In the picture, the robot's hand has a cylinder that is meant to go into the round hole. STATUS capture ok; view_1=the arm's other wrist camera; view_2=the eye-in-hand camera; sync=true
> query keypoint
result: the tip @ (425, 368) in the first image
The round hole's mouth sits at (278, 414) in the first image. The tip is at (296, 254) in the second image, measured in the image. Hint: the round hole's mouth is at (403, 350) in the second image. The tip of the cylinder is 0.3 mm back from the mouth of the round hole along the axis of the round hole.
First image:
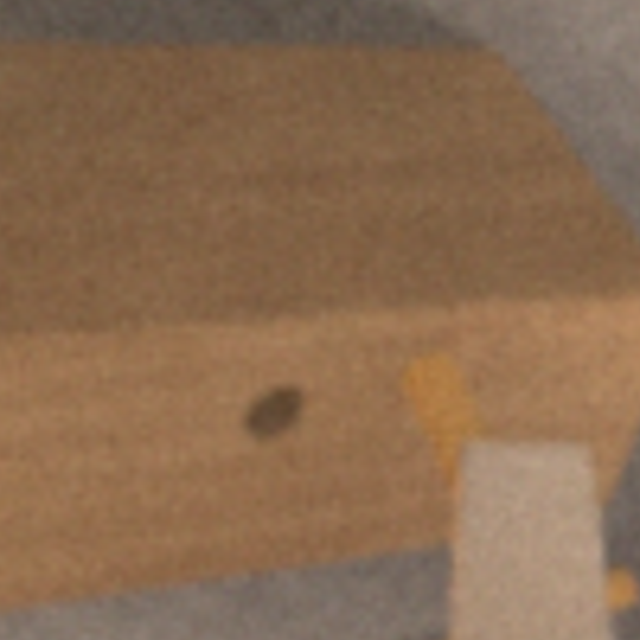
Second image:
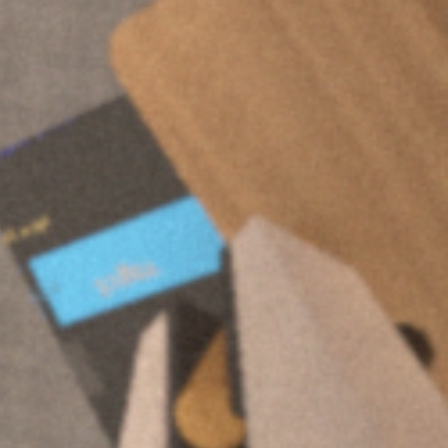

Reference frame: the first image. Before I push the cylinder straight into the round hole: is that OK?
Not yet. Tilt the cylinder's back end 4° to the near side, pivoting on its tip. Shift the cylinder 12.4 mm left and 4.2 mm to the near side. Then guide it straight in.
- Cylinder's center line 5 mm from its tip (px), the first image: (448, 414)
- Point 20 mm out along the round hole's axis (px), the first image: (368, 611)
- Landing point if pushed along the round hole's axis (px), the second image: (297, 253)
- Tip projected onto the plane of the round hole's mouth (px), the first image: (423, 366)
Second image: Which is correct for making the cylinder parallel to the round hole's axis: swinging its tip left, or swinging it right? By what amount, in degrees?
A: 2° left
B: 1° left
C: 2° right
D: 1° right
C
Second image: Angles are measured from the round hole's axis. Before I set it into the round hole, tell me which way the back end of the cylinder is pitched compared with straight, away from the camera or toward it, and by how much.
Toward the camera by 4°
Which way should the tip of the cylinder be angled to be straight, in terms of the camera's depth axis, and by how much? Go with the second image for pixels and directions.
Toward the camera, 4°
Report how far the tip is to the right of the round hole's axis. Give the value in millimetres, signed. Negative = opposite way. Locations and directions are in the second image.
-12.3
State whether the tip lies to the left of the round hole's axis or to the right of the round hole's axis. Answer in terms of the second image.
Left
